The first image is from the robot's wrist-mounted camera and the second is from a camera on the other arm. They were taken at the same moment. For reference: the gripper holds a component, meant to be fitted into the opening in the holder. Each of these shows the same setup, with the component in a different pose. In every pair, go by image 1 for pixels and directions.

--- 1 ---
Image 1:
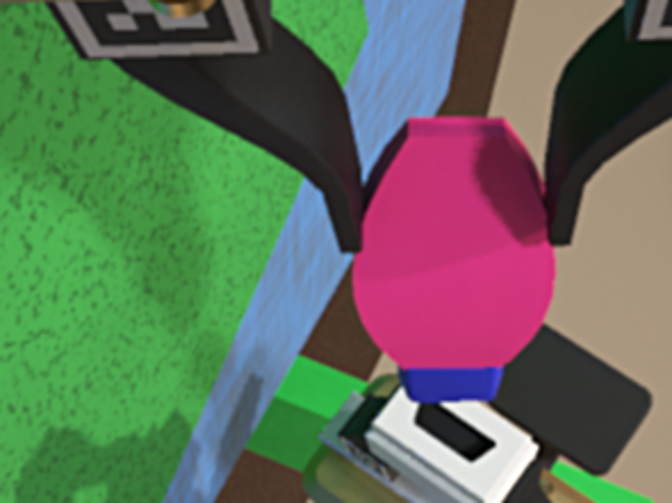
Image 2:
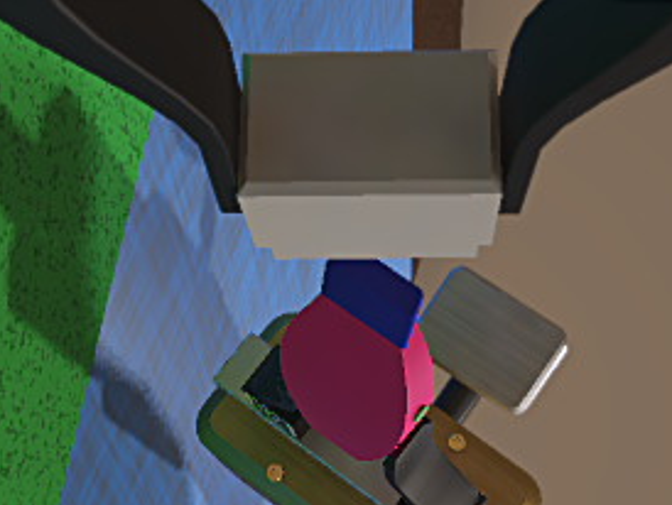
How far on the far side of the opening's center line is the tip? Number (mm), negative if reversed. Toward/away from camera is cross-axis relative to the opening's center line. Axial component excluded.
0.1
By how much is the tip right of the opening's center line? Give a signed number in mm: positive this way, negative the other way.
0.0
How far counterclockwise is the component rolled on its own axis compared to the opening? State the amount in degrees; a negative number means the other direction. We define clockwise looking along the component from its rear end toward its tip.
37
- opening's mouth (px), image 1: x=451, y=430
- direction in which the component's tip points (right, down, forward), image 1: [-0.02, 0.58, 0.81]

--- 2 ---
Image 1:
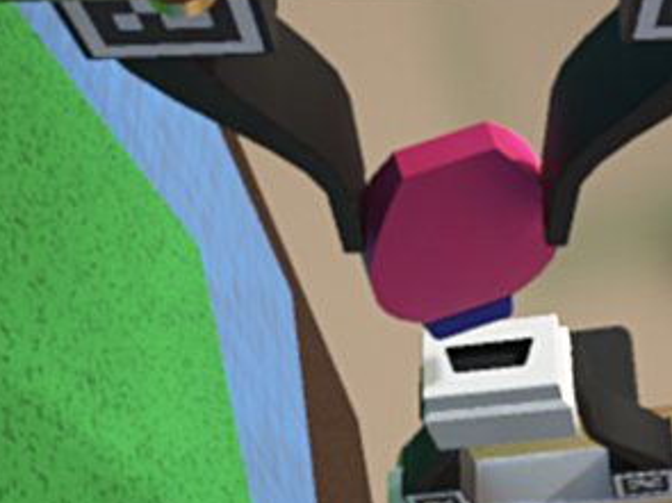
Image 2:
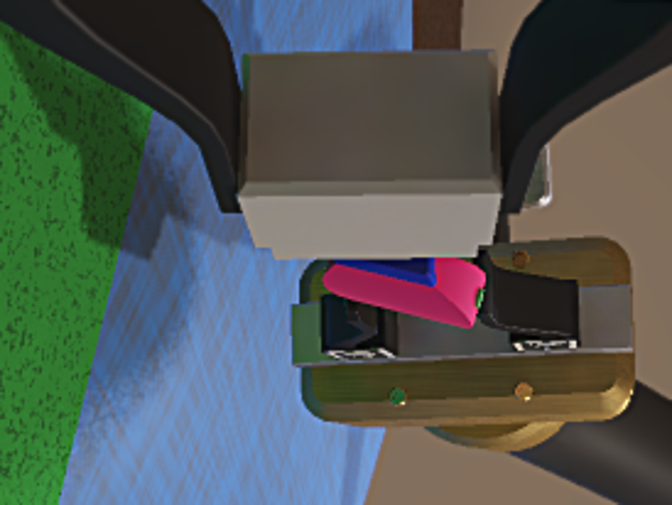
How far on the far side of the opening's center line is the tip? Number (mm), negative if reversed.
-3.8
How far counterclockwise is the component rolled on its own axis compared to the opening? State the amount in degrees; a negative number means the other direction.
16
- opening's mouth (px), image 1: x=489, y=355
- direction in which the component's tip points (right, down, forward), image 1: [0.07, 0.26, 0.96]

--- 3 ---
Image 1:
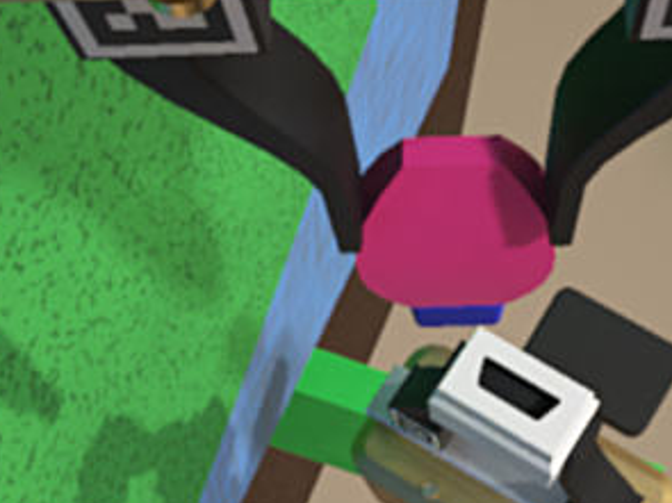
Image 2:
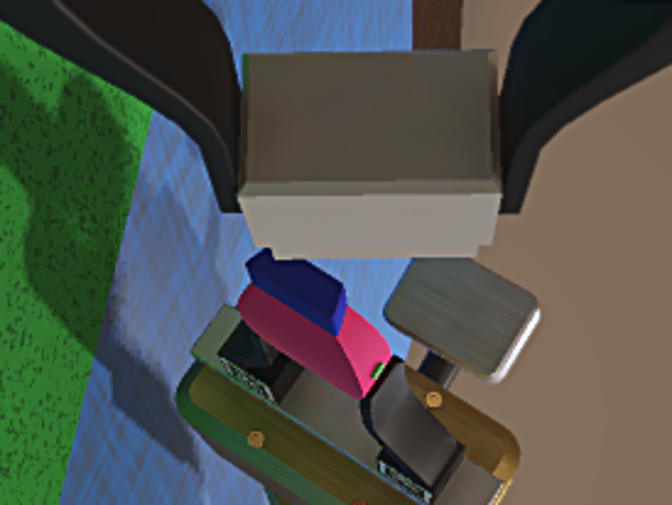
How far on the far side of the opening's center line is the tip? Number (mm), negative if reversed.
6.5
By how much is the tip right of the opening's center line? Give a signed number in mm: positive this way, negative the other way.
-12.0
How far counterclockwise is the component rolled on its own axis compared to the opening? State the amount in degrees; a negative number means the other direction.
34
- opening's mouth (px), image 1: x=515, y=390
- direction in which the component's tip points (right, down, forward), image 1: [0.01, 0.24, 0.97]

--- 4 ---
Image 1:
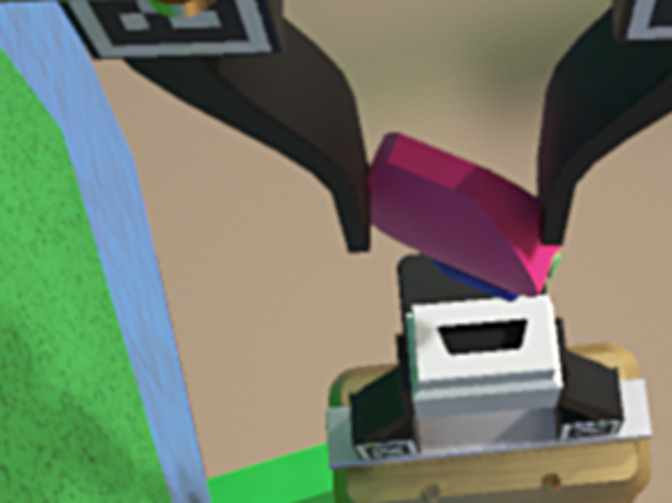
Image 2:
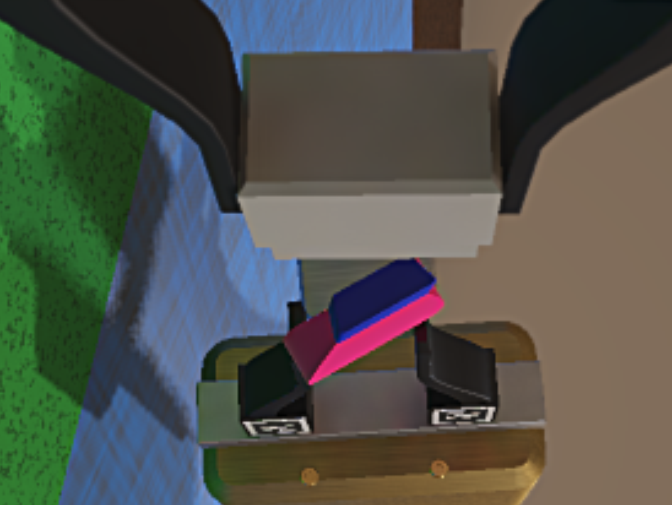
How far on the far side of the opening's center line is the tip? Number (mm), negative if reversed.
4.5
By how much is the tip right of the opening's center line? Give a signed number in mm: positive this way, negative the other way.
-0.5
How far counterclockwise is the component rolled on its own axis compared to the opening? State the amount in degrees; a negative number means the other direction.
-31
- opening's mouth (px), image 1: x=483, y=337
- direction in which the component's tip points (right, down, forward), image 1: [0.13, 0.08, 0.99]
